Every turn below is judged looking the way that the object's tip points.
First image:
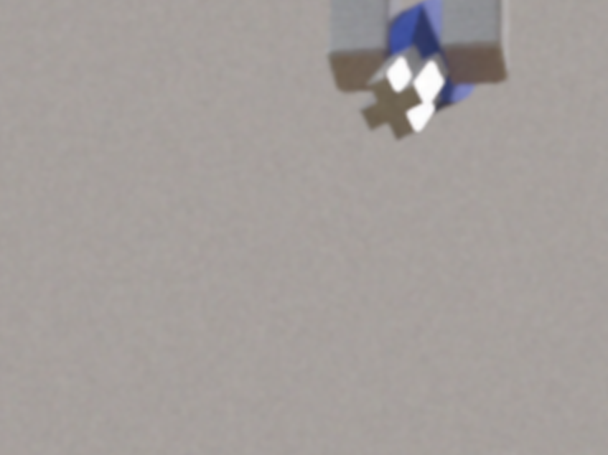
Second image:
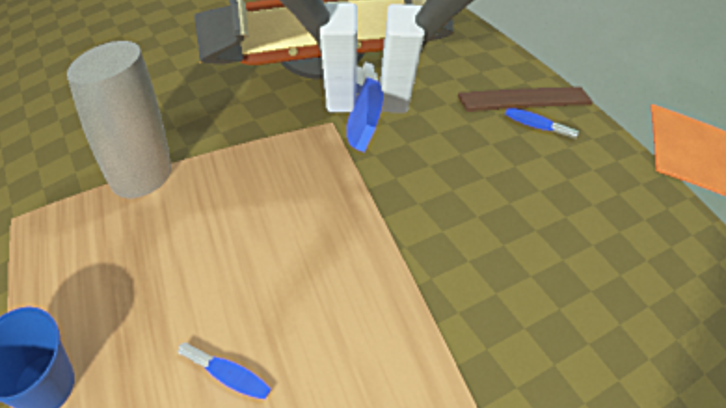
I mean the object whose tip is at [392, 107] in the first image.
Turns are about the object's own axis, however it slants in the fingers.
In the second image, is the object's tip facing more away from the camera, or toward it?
Away
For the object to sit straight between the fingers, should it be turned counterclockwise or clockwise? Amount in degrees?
Counterclockwise, 22°
